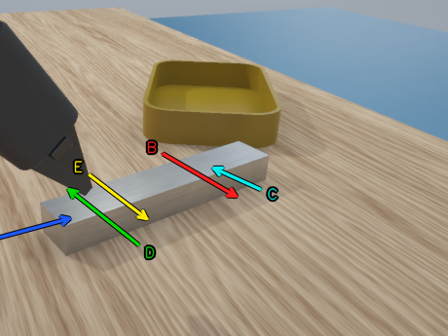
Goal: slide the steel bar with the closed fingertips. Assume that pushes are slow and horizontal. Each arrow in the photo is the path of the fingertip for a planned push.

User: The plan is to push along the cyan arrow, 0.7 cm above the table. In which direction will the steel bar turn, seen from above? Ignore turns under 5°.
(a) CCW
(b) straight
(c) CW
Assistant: a
